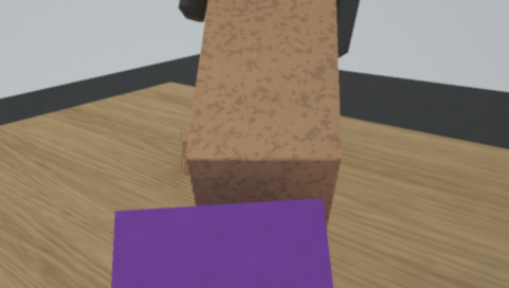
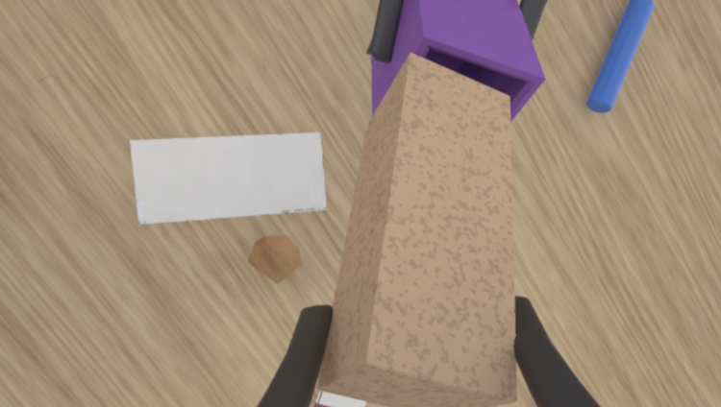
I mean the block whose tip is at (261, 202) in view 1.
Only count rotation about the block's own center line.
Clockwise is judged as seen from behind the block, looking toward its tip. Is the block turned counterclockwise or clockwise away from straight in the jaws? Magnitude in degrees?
Clockwise, 28°
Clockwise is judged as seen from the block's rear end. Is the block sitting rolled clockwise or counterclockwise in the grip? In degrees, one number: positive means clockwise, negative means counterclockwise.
+28
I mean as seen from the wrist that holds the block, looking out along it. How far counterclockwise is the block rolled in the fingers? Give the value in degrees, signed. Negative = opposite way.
-28
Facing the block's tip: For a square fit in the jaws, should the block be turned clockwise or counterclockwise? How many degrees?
Clockwise, 28°
